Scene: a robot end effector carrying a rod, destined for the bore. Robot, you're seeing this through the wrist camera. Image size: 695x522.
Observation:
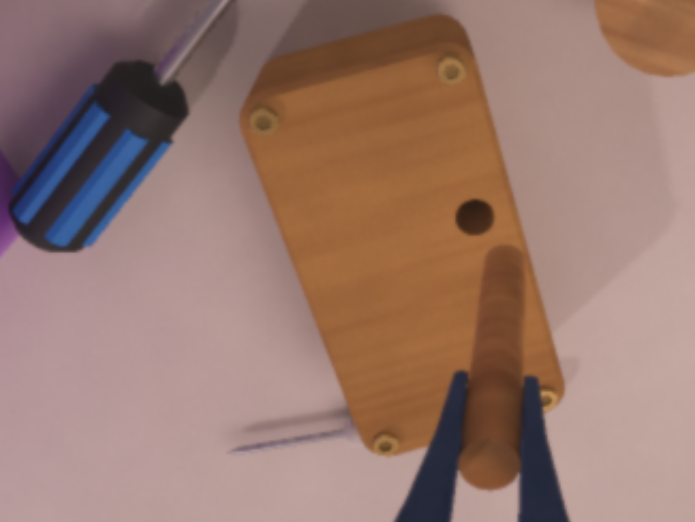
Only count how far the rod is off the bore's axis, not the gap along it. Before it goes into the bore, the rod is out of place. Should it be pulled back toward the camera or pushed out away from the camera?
Pushed out
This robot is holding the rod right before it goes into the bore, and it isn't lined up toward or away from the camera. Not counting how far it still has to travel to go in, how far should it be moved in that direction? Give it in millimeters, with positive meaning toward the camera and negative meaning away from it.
-2 mm
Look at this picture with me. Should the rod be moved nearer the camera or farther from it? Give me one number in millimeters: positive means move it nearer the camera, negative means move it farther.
-2 mm
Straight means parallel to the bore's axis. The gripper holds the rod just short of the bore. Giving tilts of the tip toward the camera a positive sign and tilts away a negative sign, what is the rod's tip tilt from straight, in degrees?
-2°
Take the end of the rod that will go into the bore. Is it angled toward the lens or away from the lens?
Away from the lens
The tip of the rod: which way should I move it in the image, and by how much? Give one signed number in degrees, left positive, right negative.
8°
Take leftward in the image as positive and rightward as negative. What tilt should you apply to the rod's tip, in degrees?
8°
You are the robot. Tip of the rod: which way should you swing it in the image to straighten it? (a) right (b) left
b
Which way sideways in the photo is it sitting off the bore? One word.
right
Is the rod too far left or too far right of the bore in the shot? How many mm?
Right, 4 mm
